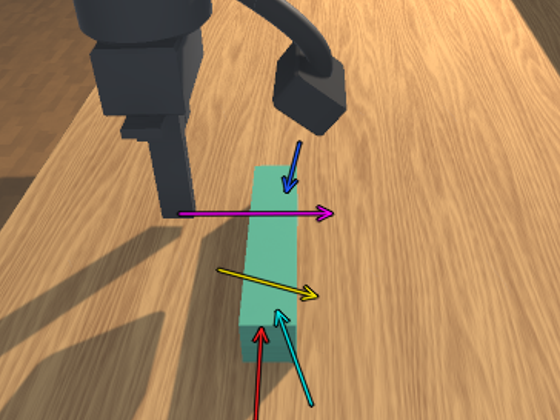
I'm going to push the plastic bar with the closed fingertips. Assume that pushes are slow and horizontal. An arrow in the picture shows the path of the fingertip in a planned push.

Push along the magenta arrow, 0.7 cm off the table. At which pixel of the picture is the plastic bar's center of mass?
(273, 251)

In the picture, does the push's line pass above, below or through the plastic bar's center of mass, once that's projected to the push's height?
Above it

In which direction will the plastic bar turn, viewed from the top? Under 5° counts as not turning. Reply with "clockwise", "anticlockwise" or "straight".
clockwise
